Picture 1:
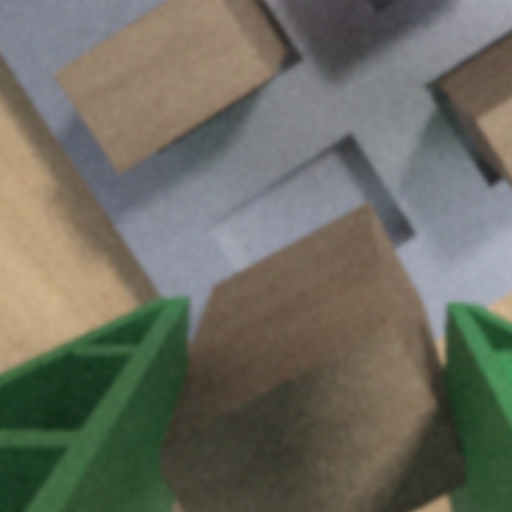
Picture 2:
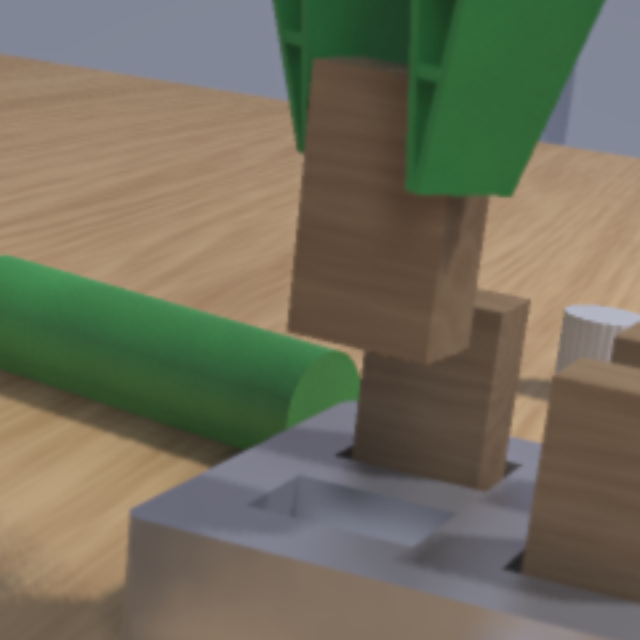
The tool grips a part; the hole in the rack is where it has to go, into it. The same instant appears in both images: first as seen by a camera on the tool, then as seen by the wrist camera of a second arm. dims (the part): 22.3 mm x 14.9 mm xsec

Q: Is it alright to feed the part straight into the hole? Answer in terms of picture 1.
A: No. Turn the part 4.4 degrees anticlockwise, as seen from its back end. Then guide it straight in.
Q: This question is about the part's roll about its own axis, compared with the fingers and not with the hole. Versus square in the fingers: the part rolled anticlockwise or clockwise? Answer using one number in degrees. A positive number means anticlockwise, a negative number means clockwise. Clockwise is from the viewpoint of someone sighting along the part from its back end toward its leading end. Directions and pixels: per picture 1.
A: 29.9
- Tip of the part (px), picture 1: [318, 293]
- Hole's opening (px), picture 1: [312, 230]
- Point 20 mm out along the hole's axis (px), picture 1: [310, 274]
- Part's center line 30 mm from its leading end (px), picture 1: [315, 417]
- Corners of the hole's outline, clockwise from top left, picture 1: [206, 225], [351, 132], [417, 235], [274, 327]
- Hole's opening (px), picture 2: [353, 509]
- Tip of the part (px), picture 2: [378, 340]
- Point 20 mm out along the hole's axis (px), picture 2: [369, 381]
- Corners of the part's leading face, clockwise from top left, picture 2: [286, 332], [334, 317], [468, 349], [425, 365]
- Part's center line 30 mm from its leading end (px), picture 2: [403, 128]
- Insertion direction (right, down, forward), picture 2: [-0.13, 0.91, 0.39]
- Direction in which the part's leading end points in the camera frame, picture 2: [-0.13, 0.91, 0.39]
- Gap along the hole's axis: 26.4 mm
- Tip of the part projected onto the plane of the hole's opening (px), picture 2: [357, 512]
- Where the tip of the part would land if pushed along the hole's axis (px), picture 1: [320, 231]
